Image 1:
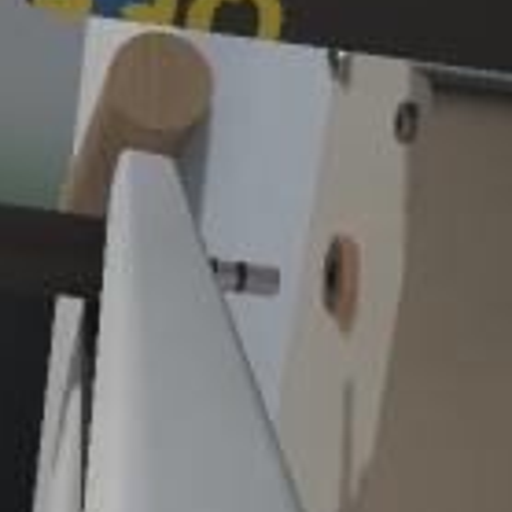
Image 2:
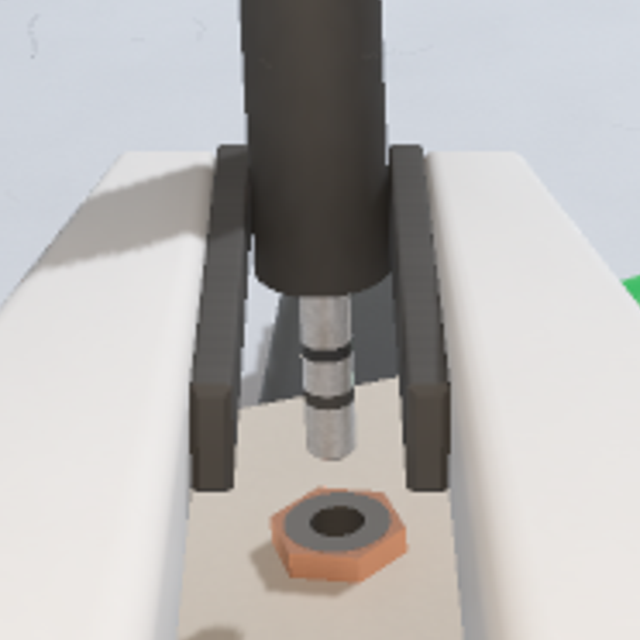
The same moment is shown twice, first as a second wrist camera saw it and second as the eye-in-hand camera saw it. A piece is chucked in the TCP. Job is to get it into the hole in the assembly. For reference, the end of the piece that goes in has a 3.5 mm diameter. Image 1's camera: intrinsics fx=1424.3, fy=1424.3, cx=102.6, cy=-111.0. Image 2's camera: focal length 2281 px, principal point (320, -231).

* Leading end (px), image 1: (277, 282)
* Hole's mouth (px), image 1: (332, 275)
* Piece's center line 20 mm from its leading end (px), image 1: (109, 259)
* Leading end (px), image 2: (331, 452)
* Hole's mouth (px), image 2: (337, 521)
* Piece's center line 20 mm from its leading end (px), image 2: (318, 184)
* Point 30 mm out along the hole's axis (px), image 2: (311, 127)
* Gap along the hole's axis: 0.007 m
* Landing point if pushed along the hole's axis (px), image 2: (337, 542)
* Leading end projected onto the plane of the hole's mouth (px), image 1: (336, 289)
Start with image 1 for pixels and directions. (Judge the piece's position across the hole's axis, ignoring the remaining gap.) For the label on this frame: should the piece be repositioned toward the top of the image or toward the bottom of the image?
Top
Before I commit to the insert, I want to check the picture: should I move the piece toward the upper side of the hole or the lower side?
Move it toward the upper side in the picture.
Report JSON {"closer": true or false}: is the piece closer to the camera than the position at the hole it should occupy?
{"closer": true}
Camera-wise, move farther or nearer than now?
Farther
